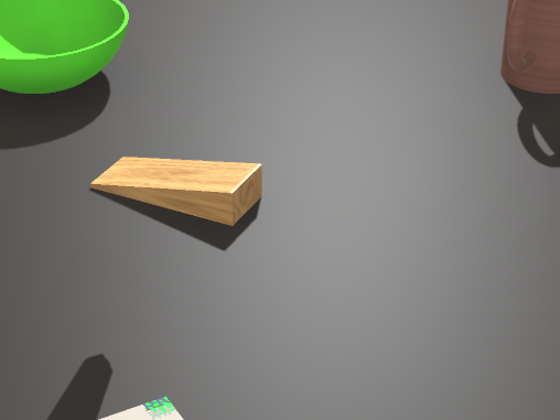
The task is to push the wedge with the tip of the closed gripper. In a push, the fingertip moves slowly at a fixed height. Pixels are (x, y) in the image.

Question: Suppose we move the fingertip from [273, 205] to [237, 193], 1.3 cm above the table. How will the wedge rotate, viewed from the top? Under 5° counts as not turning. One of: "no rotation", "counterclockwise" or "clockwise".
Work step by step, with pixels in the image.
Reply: In the image, it goes mostly left.
The center of mass is at [193, 185]. Projected to the push's height, it's at [193, 179].
The push's line passes through the center of mass.
Pushing left, through the center of mass, slides it with almost no turn.
Answer: no rotation
